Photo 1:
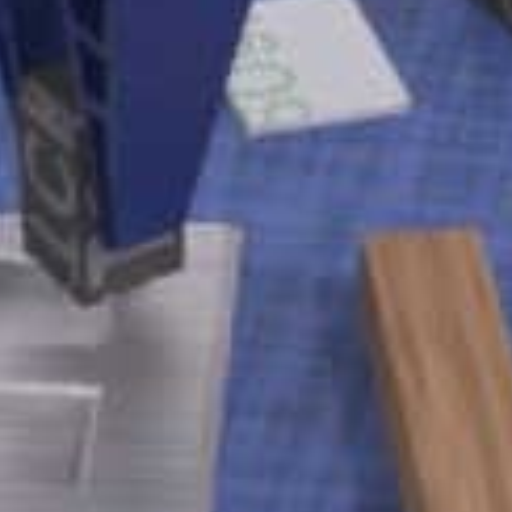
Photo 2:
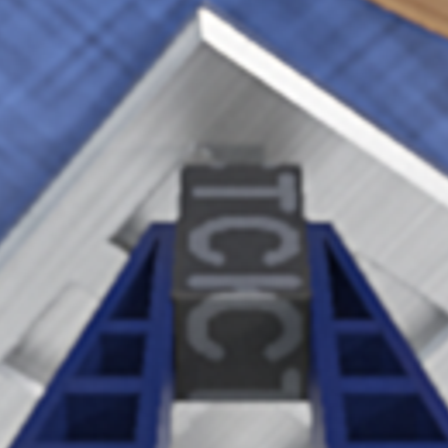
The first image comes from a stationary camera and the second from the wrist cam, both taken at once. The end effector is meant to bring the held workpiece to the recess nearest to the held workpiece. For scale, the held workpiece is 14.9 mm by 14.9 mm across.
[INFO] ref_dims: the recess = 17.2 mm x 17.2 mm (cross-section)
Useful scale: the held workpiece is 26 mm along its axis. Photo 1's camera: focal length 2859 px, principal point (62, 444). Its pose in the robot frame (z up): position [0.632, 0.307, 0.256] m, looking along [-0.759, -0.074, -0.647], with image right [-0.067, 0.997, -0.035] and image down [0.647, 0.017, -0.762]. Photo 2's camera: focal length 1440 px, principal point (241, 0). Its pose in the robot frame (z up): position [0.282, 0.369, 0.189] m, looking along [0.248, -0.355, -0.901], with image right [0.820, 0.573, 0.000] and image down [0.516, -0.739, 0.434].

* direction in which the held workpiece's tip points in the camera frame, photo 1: [0.03, 0.76, 0.65]
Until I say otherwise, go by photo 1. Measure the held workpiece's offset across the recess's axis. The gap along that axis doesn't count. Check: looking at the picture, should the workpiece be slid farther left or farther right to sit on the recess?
Farther left
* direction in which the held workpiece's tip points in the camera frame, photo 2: [0.00, -0.43, 0.90]
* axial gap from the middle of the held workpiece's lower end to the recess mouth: 5.7 mm
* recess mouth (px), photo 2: (207, 230)
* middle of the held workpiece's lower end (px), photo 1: (103, 261)
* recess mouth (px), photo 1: (43, 296)
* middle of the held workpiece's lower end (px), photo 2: (241, 213)
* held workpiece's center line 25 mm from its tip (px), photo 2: (241, 342)
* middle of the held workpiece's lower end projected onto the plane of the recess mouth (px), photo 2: (241, 188)
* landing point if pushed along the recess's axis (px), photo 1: (104, 296)
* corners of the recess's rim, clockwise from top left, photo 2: (195, 151), (300, 220), (219, 305), (115, 239)
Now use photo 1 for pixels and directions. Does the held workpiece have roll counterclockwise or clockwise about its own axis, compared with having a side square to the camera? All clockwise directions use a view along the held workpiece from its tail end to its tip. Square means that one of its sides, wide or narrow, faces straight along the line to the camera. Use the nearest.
counterclockwise
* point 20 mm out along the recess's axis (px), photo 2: (204, 328)
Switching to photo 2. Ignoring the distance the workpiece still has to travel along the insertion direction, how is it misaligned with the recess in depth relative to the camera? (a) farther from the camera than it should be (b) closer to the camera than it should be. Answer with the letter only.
b
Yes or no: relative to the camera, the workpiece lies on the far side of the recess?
No
